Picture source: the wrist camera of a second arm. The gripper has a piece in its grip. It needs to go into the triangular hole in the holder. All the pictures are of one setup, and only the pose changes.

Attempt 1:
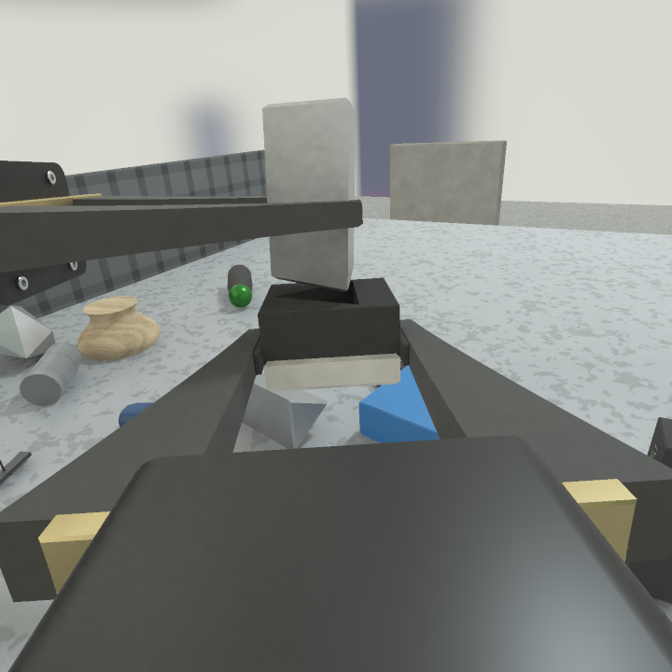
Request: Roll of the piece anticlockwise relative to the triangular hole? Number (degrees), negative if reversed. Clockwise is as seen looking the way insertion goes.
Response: -7
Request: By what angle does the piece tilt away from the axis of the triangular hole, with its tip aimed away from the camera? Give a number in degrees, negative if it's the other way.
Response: 2
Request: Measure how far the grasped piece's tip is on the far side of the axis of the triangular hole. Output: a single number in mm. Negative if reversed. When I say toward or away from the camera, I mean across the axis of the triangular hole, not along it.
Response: 4.2
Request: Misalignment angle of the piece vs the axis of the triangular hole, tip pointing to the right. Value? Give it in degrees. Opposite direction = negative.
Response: -3
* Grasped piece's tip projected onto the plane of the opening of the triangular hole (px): [324, 290]
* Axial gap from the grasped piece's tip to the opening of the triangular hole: 4.4 mm

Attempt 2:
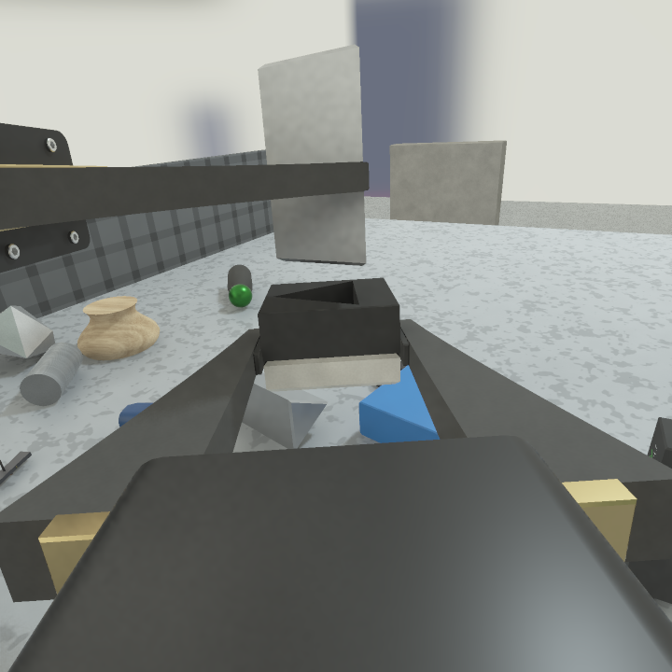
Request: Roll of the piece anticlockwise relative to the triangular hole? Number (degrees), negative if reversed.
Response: -3
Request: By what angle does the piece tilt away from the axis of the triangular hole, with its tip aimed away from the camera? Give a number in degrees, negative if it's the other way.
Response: 0
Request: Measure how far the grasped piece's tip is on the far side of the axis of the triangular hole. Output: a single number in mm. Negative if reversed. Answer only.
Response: -8.9
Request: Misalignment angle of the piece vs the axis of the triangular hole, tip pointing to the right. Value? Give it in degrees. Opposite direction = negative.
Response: 0
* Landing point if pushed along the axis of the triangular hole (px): [337, 298]
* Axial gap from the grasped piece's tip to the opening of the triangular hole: 15.0 mm

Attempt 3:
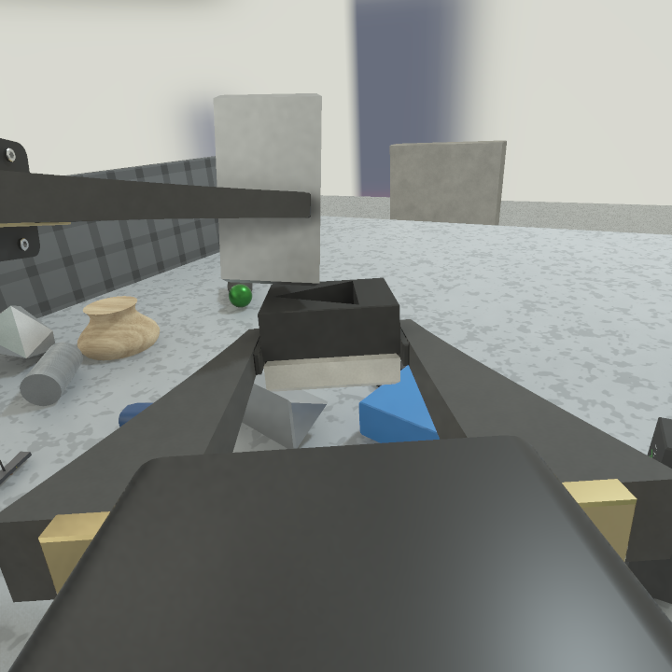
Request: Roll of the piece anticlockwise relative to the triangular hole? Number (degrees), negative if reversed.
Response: 19
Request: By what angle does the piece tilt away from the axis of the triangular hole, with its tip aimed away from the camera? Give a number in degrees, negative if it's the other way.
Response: -5
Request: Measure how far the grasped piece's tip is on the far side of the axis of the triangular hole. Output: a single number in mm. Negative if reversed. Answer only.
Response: -0.2
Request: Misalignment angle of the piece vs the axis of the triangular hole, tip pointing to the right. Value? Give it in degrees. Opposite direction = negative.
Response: -5
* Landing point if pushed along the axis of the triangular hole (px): [279, 297]
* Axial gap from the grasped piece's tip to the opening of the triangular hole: 6.5 mm

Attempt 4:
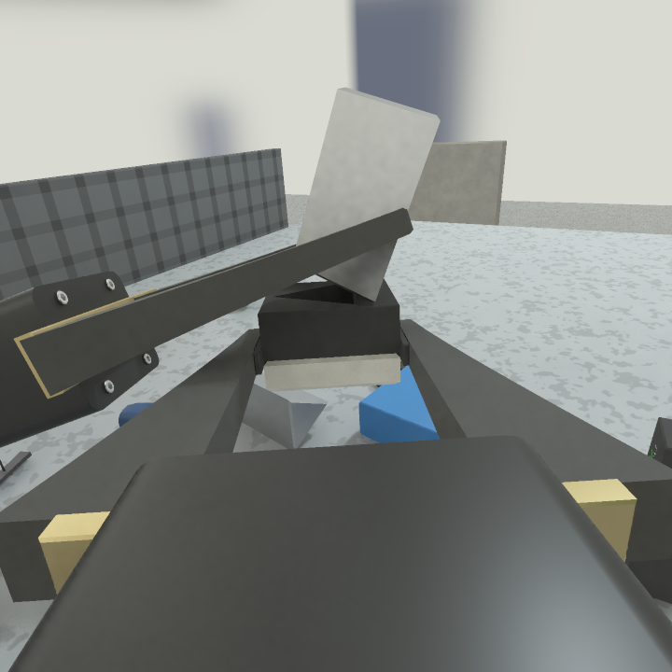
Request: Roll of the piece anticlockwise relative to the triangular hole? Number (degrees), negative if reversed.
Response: -1
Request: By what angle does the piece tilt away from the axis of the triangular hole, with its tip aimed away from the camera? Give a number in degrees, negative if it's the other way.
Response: 7
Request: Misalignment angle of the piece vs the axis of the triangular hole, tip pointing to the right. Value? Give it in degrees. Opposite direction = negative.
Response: -20
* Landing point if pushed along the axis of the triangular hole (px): [345, 292]
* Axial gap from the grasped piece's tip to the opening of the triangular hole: 5.1 mm

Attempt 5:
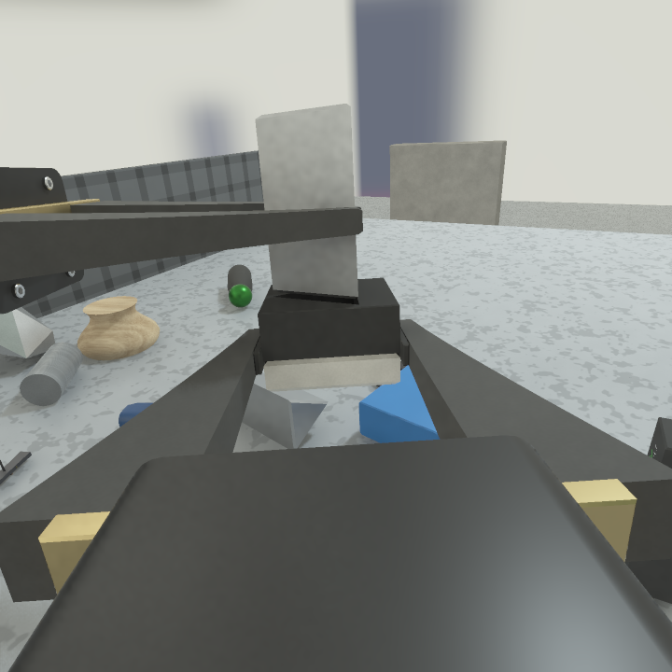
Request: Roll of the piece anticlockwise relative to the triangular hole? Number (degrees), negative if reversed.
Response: 0
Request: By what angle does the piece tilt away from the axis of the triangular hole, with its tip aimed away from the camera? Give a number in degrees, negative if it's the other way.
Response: 0
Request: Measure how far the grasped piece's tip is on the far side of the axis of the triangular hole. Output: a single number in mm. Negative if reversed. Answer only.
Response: 0.0
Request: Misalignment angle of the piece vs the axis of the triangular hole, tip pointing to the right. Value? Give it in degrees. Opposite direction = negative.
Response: 0
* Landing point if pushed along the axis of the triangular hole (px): [328, 293]
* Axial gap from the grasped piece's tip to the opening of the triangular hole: 1.6 mm

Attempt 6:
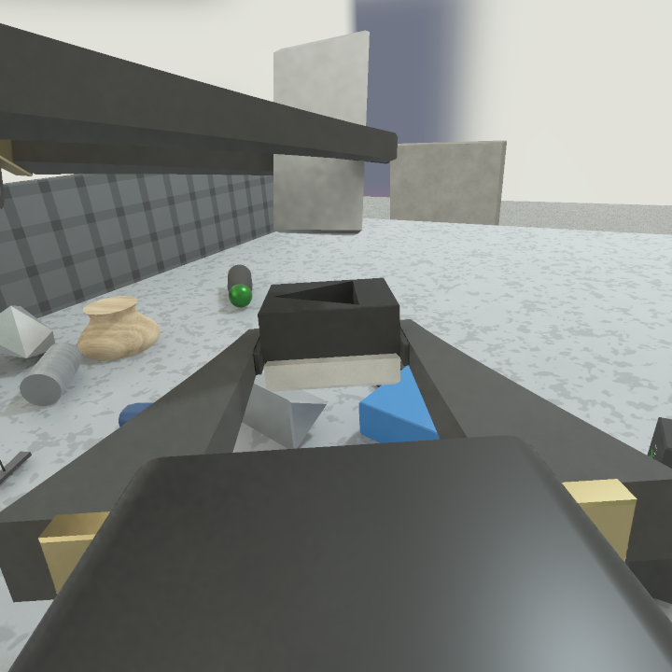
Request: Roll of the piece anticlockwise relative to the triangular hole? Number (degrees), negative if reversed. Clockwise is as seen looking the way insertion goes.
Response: 0
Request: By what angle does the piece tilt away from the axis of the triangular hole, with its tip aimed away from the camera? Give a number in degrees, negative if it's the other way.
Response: -8
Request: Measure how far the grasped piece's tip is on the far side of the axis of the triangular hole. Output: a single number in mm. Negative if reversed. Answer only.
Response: 1.1
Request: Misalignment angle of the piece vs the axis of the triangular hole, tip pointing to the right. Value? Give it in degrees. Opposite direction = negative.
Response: -5
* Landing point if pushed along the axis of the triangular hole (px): [333, 292]
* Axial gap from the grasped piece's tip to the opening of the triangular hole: 22.4 mm

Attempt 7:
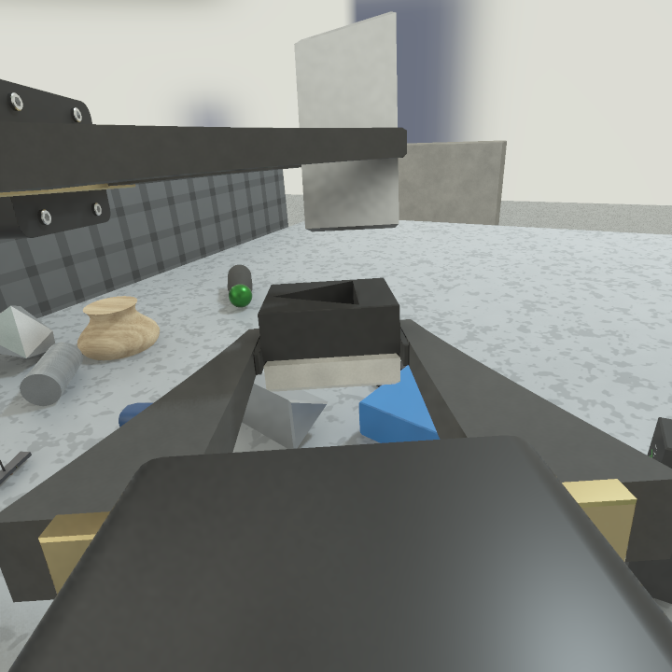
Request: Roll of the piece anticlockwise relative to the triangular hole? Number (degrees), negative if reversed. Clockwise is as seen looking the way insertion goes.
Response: -2
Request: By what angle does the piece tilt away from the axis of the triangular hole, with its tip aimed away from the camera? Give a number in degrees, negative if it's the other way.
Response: -7
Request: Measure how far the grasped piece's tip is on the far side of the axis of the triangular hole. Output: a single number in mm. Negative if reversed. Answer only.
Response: -4.2
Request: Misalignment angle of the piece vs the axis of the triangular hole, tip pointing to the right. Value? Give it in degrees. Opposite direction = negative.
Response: 0
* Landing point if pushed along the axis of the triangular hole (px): [365, 294]
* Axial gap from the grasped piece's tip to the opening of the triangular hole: 24.1 mm

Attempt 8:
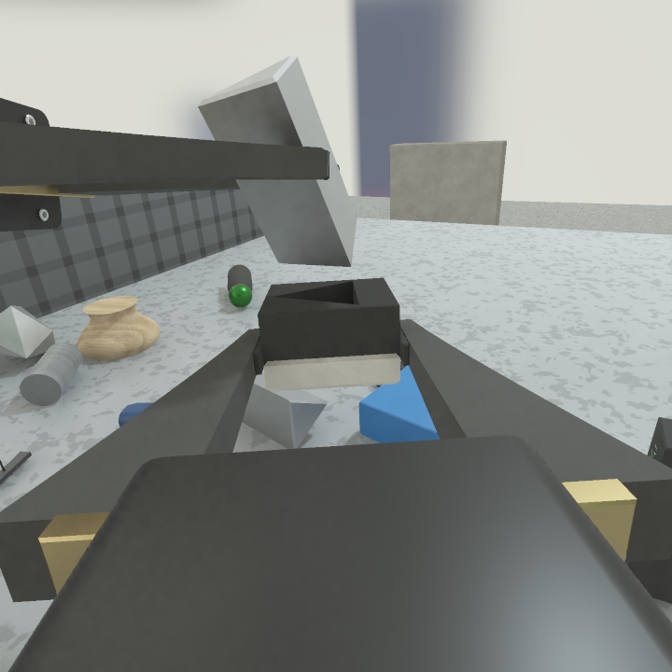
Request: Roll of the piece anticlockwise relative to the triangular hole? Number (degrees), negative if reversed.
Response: -11
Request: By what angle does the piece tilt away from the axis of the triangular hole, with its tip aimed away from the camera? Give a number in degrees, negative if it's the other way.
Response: 18
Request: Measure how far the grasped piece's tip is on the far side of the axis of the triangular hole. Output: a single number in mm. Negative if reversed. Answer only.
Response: 2.2
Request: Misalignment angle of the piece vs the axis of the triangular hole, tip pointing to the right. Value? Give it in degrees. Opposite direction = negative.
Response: 18
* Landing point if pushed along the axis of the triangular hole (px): [331, 291]
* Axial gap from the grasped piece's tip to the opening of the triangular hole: 16.0 mm
